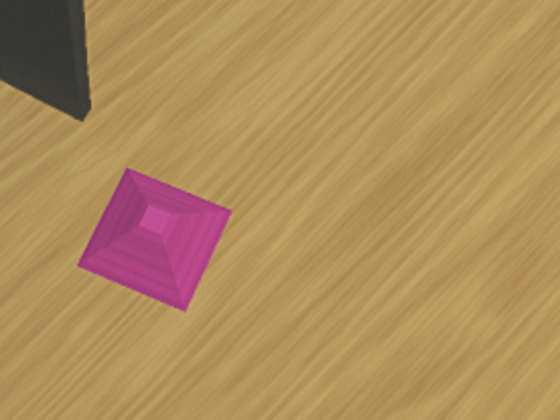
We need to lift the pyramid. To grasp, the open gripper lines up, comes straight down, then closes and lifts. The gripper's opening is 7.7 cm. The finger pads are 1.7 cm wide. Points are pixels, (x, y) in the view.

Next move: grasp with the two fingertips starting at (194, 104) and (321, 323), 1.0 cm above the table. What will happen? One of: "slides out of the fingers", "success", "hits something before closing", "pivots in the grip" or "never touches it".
never touches it
